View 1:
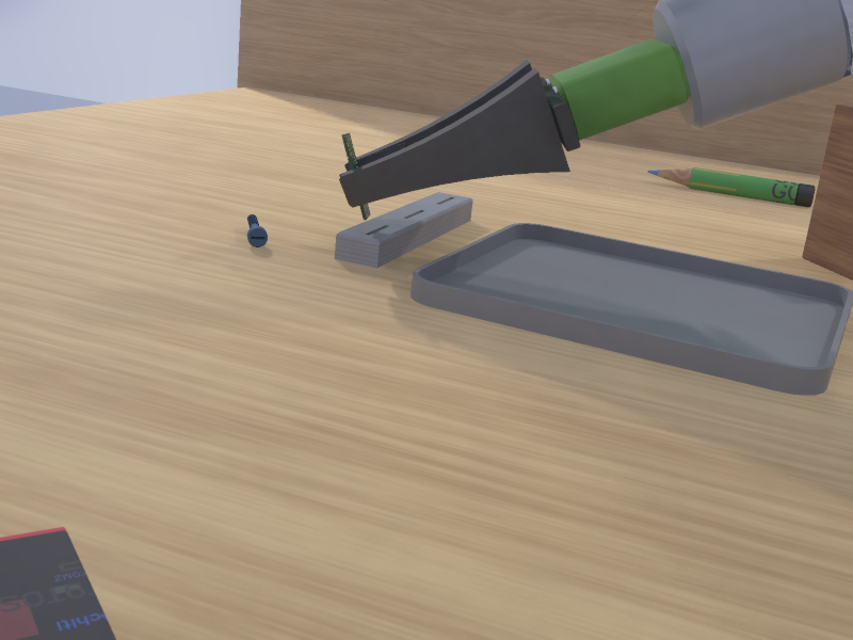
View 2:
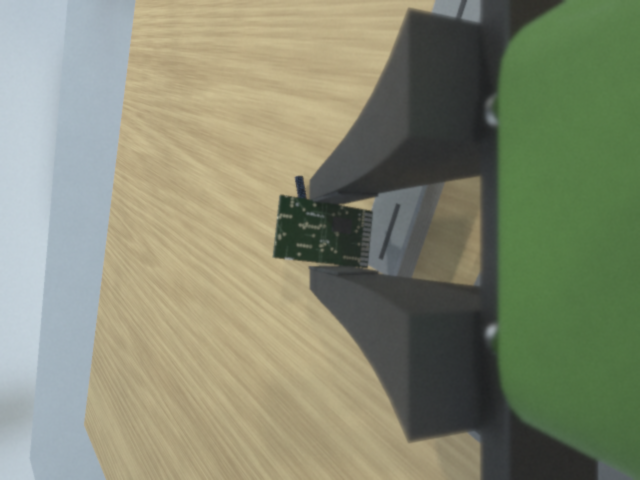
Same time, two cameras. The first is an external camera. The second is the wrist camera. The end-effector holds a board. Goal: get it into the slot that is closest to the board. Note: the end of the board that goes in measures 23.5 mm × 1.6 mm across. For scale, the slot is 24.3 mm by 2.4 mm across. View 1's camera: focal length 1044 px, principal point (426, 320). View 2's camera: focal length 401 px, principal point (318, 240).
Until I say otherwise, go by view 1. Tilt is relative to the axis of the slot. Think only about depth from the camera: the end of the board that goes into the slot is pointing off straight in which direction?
Toward the camera
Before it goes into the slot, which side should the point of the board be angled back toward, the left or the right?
It should be angled back toward the left.
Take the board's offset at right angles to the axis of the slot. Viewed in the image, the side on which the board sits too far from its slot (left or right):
Left
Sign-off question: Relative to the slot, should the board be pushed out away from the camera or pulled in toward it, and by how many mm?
Out away from the camera, 2.7 mm
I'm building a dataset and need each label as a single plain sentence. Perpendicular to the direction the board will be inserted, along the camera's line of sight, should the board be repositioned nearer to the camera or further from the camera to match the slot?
It should be repositioned further from the camera.
